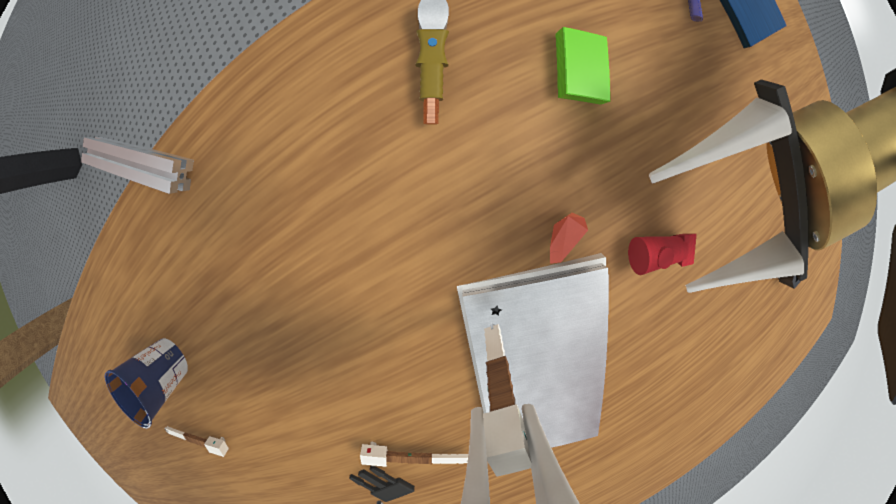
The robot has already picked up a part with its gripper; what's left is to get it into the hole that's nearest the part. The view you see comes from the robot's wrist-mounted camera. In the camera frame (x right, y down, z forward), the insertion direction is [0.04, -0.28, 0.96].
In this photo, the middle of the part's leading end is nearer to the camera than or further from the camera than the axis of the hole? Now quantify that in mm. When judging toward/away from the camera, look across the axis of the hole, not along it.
Further, 1.7 mm

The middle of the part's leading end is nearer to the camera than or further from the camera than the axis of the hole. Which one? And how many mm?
Further, 1.7 mm

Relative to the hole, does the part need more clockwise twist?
Yes.

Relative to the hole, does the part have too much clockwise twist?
No.

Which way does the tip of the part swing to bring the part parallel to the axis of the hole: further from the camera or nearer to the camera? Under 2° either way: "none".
none

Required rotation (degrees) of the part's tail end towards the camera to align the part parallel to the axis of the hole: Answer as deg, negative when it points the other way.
-0.7
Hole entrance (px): (496, 310)
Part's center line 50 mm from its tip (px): (500, 386)
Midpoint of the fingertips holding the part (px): (502, 409)
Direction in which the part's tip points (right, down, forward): [0.05, -0.27, 0.96]
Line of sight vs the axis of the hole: 28.1°
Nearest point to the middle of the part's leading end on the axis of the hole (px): (498, 320)
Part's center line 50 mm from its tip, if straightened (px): (501, 387)
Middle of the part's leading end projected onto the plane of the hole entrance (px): (489, 314)
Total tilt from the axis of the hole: 0.9°
